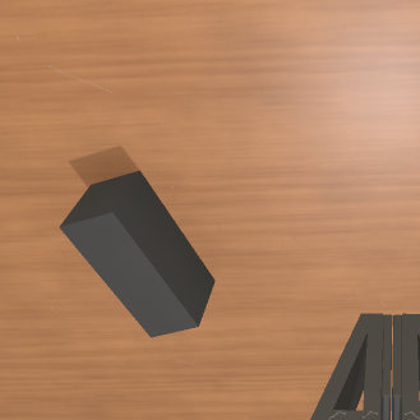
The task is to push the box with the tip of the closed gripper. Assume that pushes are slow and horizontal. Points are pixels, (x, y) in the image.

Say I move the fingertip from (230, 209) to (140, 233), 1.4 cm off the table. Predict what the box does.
It slides, and turns counterclockwise by about 30° (seen from above).
